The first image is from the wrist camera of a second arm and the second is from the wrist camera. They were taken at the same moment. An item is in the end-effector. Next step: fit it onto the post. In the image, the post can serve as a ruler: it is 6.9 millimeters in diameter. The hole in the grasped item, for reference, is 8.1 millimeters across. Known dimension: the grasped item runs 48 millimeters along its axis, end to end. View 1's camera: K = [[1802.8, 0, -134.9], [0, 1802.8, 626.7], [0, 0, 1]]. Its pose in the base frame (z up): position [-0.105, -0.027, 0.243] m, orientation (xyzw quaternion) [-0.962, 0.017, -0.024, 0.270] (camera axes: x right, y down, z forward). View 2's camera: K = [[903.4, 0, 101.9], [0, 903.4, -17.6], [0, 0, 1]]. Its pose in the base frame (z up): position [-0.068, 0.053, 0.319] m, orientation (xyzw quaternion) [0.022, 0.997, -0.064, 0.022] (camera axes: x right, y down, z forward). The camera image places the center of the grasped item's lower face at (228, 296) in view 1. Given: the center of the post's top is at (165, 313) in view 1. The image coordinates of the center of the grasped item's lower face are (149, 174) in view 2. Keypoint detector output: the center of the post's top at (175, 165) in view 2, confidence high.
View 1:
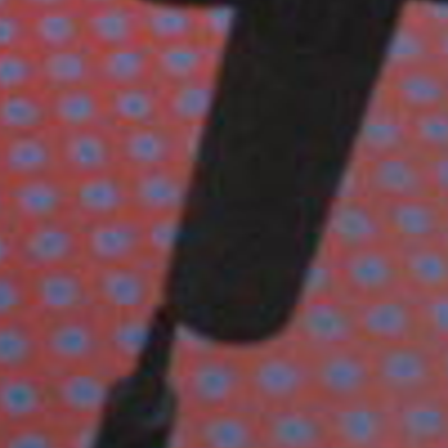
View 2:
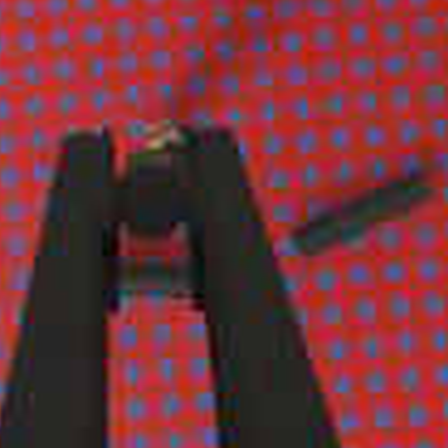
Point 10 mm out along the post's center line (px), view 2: (176, 169)
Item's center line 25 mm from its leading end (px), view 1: (306, 42)
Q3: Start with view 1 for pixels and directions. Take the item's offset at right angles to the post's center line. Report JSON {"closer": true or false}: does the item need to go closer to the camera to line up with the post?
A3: {"closer": true}
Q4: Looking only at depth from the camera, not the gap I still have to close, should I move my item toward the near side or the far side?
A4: Toward the near side.
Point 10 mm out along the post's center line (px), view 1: (190, 222)
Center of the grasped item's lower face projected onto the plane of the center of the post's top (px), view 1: (228, 297)
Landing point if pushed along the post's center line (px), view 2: (149, 174)
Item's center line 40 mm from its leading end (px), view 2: (150, 196)
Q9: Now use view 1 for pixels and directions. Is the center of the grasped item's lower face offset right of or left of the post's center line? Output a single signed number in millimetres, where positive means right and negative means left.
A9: 4
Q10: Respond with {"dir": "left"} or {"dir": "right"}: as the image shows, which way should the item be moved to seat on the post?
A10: {"dir": "left"}
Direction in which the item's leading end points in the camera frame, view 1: [-0.04, 0.52, 0.85]
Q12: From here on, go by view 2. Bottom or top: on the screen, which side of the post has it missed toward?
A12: bottom
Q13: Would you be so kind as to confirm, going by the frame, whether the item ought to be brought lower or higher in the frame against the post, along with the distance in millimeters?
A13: Higher, 2 mm
